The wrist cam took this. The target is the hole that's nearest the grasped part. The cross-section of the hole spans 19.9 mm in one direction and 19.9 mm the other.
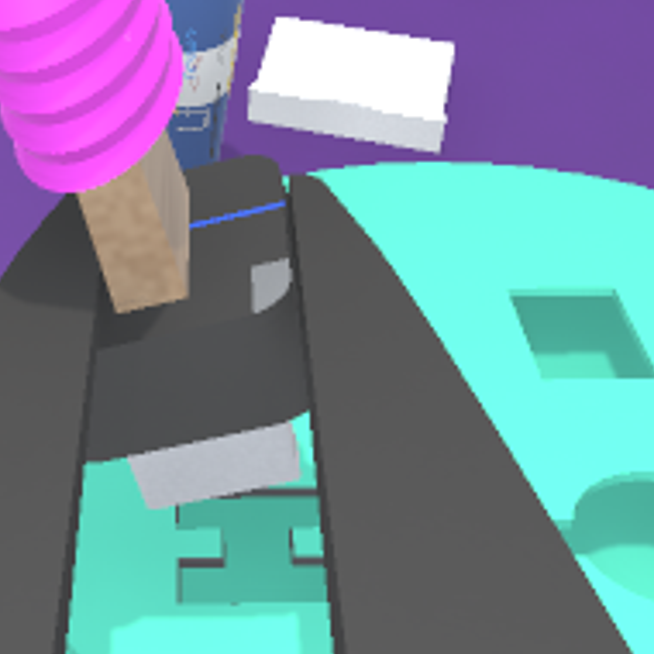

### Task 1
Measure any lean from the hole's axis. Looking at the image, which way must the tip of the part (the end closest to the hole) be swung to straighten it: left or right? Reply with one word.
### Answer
left
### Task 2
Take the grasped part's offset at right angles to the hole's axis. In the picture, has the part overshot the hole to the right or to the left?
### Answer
It has overshot to the left.
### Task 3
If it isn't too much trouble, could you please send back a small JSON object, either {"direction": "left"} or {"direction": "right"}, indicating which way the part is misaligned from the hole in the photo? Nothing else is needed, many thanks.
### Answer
{"direction": "left"}
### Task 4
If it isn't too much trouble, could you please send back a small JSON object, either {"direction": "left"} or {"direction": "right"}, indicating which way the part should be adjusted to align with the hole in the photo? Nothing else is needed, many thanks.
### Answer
{"direction": "right"}
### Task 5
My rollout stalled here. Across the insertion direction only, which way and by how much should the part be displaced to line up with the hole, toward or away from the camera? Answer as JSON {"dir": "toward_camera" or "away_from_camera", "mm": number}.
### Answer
{"dir": "toward_camera", "mm": 1.8}
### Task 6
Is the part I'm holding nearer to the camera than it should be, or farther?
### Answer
It's farther than it should be.
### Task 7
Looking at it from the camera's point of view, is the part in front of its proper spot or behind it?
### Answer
behind
